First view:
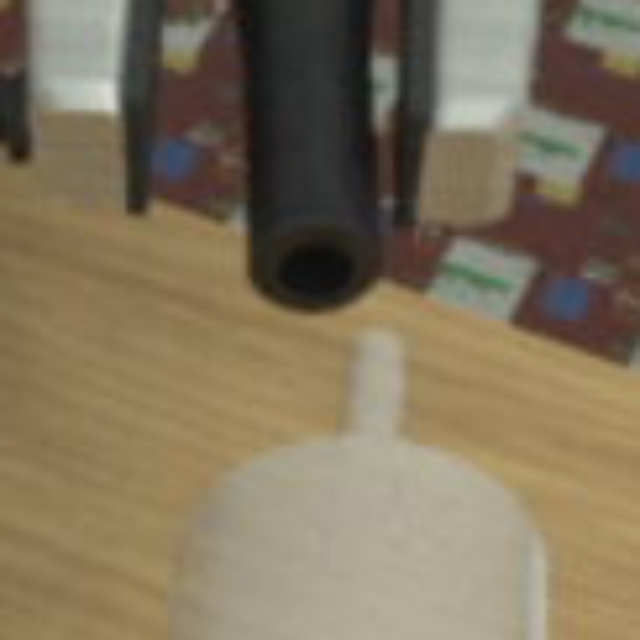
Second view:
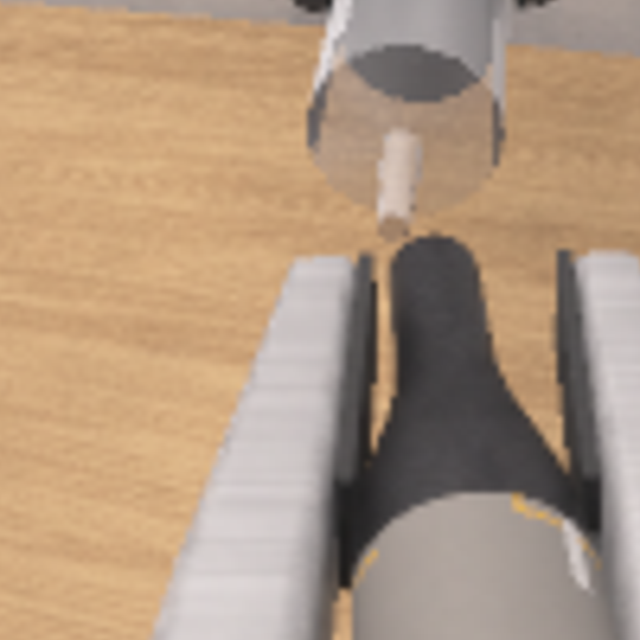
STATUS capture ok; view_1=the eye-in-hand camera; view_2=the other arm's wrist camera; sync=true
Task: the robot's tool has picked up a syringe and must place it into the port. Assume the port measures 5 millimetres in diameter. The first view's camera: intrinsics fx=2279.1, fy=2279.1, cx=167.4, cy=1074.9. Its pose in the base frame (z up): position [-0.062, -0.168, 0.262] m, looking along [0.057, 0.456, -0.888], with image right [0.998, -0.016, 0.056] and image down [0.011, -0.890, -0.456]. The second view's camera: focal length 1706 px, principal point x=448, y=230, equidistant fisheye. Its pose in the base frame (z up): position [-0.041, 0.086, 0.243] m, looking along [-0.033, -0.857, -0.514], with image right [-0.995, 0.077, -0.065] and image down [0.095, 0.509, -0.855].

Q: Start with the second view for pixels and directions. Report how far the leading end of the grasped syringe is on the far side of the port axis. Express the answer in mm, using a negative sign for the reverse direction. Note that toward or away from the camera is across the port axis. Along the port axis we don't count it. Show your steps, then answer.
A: The second view: tip at x=393, y=229, port at x=433, y=274
The first view: tip at x=376, y=350, port at x=315, y=270
Let g be the gap along the axis, d the offset away from the second view's camera, and s the offset to the right in the second view
s ≈ -3.4 mm
In the second view it looks 5.1 mm out along the axis: 0.46 g - 0.89 d - 0.02 s = 5.1
In the first view it looks 5.0 mm out along the axis: 0.75 g + 0.66 d - 0.11 s = 5.0
Solving: g = 7.7 mm, d = -1.7 mm
Answer: -1.7

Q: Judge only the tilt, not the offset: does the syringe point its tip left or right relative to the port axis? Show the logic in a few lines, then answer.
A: Tip at x=393, y=229
30 mm back along its center line: x=411, y=84
If it were straight, that would be at x=382, y=116
The difference has a component of 32.2 px right
At about 8.62 px/mm, that's 32.2 / 8.62 = 3.7 mm
Its rear end leans asin(3.7 / 30) = 7° that way, so its tip points left
Answer: left

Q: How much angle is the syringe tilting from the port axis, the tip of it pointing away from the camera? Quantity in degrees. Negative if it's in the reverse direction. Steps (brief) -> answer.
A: Tip at x=393, y=229
30 mm back along its center line: x=411, y=84
If it were straight, that would be at x=382, y=116
The difference has a component of 30.3 px towards the camera
At about 8.01 px/mm, that's 30.3 / 8.01 = 3.8 mm
Its rear end leans asin(3.8 / 30) = 7° that way, so its tip points away from the camera
Answer: 7
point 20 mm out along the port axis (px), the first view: x=327, y=526
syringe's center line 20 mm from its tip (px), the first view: x=357, y=588
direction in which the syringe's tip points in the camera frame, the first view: [0.10, -0.86, 0.50]
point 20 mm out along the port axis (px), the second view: x=421, y=188
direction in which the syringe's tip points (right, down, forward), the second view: [-0.04, 0.56, -0.83]
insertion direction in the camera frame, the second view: [0.07, 0.44, -0.90]
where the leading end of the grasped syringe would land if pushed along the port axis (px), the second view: x=396, y=263
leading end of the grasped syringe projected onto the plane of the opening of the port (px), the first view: x=371, y=255

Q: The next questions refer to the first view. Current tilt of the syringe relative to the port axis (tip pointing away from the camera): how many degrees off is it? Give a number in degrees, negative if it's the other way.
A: 9

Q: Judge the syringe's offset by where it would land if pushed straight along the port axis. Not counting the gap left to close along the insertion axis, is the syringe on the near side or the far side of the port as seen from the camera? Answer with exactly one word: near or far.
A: near

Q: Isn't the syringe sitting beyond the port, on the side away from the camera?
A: No
